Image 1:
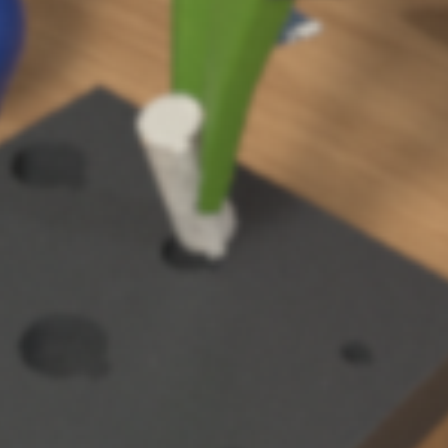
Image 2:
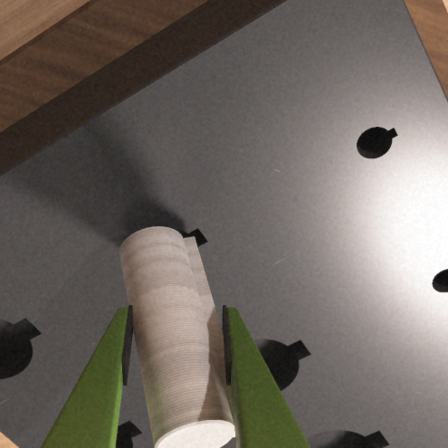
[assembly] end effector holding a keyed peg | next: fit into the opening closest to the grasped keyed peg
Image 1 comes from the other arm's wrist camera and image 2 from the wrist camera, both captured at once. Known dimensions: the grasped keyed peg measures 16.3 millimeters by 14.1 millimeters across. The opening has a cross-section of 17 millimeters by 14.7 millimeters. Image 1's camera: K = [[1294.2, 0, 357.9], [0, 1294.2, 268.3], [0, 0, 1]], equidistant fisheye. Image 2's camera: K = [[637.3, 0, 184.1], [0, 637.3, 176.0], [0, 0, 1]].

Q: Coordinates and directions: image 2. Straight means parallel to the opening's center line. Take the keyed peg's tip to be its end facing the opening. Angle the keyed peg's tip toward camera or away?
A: away
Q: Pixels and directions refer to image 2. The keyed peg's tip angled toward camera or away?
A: toward
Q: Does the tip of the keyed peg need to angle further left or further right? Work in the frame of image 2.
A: Further right
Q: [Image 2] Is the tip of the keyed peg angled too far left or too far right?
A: Too far left
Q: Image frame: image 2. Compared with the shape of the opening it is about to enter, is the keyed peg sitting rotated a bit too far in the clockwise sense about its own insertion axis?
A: Yes
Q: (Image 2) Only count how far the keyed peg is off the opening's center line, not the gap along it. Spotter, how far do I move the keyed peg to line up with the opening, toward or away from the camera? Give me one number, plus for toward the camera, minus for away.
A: -5.0 mm
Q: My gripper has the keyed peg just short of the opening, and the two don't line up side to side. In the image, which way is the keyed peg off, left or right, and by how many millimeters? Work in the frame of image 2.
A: Left, 3.2 mm
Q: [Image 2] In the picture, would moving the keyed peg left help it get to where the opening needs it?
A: No
